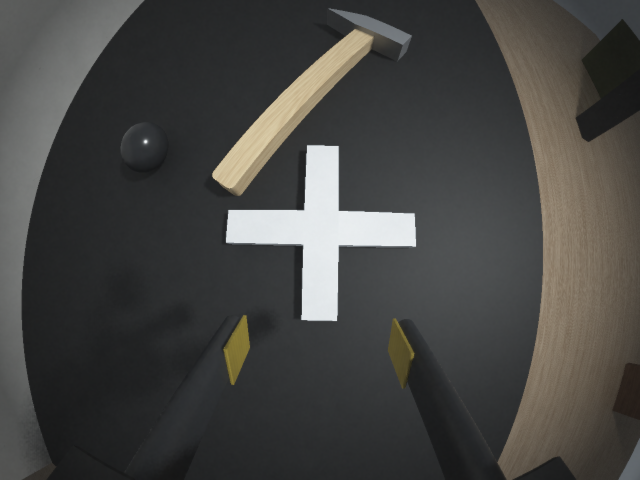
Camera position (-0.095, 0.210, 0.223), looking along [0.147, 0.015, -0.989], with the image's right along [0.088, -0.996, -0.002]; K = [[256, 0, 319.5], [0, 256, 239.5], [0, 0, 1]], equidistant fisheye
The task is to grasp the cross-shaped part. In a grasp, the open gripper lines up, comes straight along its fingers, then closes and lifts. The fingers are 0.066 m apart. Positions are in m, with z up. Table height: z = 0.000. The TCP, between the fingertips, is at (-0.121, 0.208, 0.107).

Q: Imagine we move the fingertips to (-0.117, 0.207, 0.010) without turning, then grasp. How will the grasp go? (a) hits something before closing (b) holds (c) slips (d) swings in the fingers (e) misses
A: b
